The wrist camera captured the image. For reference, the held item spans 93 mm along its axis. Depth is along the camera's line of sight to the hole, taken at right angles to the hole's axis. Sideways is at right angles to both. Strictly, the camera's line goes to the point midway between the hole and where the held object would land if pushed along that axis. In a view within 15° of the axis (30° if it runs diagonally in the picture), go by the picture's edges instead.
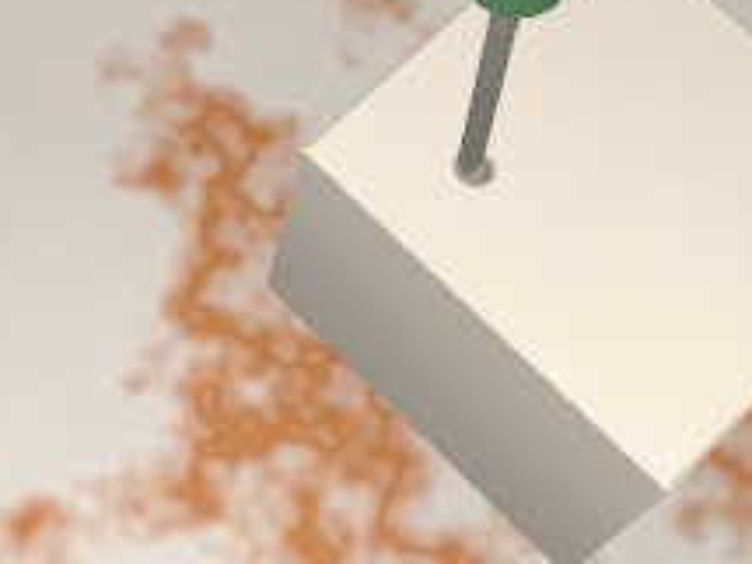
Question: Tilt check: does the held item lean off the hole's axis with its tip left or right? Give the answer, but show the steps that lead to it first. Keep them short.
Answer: Tip at (467, 173)
30 mm back along its center line: (506, 10)
If it were straight, that would be at (537, 24)
The difference has a component of 34.3 px left
At about 12.3 px/mm, that's 34.3 / 12.3 = 2.8 mm
Its tail end leans asin(2.8 / 30) = 5° that way, so its tip points right
=> right
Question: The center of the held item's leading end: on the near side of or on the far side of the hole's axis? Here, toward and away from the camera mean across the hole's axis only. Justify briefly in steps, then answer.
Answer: Tip at (467, 173), hole at (475, 165)
Gap along the axis ≈ 4.4 mm
Pushed straight in, it lands at (458, 191)
Its miss has a component of 30.4 px to the near side
Scale that way ≈ 9.06 px/mm
Offset = 30.4 / 9.06 = 3.4 mm
=> near side
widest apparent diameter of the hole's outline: 38 px
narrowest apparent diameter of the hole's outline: 34 px
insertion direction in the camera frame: [0.00, 0.34, 0.94]
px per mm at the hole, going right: 10.1
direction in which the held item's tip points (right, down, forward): [0.08, 0.38, 0.92]
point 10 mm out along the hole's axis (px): (496, 122)
